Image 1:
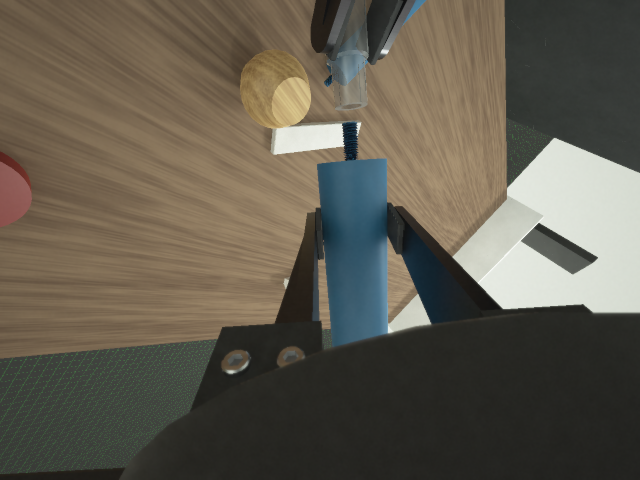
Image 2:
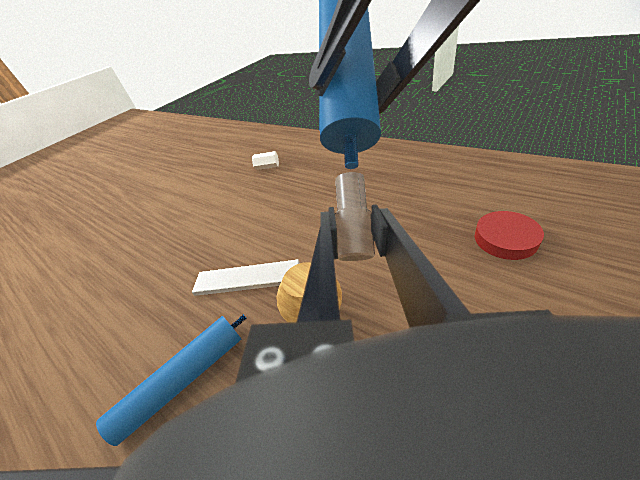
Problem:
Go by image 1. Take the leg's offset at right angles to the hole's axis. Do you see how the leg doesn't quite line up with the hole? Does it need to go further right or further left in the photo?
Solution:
It needs to go further right.
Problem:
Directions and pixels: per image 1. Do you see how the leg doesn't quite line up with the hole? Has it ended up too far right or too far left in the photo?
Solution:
It's ended up too far left.
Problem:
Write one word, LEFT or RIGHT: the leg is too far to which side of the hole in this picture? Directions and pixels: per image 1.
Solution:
LEFT
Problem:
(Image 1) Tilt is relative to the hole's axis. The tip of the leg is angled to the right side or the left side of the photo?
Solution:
It is angled to the right side.
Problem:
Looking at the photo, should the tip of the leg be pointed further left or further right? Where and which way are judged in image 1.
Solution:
It should be pointed further left.
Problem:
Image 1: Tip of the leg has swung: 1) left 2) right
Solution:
2
